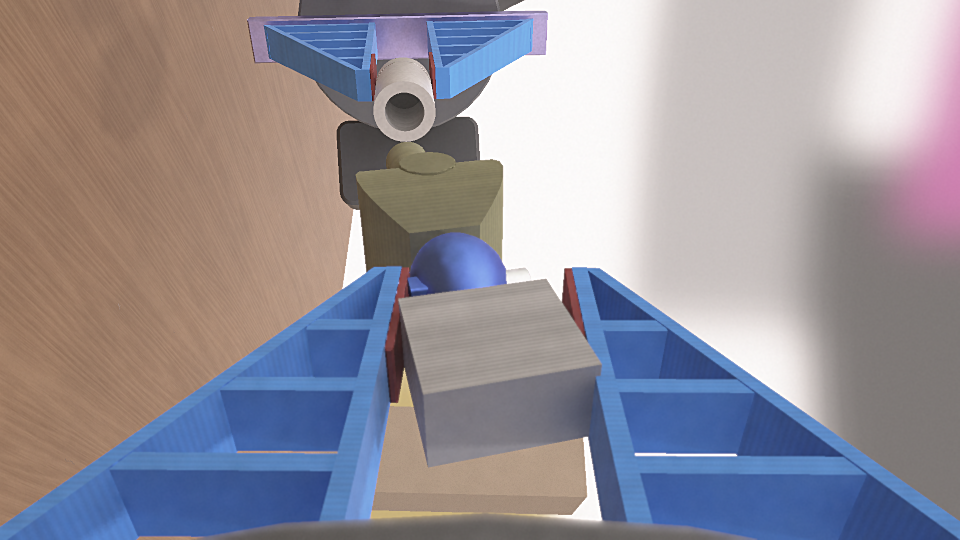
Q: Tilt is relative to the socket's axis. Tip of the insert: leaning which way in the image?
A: Left
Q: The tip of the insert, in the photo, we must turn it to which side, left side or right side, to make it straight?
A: right
